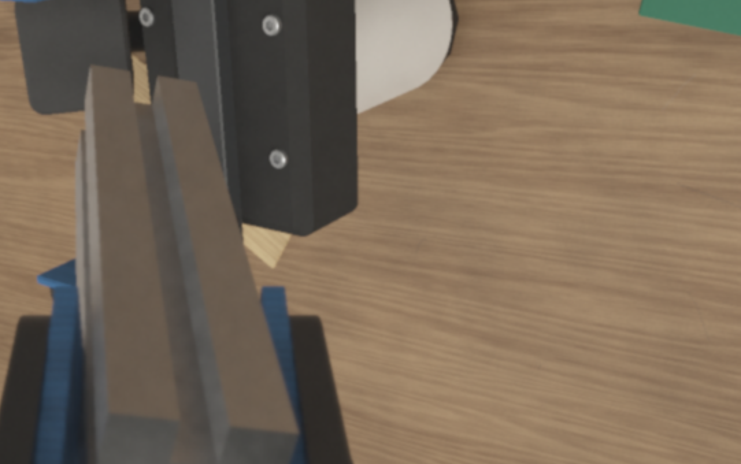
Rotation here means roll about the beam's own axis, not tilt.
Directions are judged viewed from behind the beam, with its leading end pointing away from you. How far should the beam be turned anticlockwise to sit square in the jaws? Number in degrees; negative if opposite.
11.0
